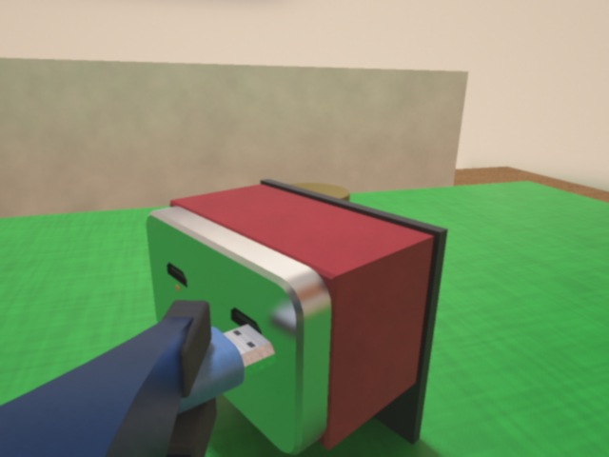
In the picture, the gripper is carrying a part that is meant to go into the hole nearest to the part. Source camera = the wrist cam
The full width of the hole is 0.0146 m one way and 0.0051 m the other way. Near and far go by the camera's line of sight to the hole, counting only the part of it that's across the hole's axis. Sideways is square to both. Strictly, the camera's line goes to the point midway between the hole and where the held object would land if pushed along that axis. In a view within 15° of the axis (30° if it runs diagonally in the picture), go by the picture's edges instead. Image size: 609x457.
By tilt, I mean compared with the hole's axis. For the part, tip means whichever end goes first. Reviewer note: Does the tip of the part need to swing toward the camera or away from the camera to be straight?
The tip needs to swing 2° away from the camera.
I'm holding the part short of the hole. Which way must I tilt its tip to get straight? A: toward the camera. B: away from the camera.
B
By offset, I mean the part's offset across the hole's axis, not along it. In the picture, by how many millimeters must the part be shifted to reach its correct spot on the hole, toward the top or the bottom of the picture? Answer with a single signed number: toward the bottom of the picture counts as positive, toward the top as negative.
-5.6 mm
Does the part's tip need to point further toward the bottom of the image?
No
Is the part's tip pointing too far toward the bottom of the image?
Yes
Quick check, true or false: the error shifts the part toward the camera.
True
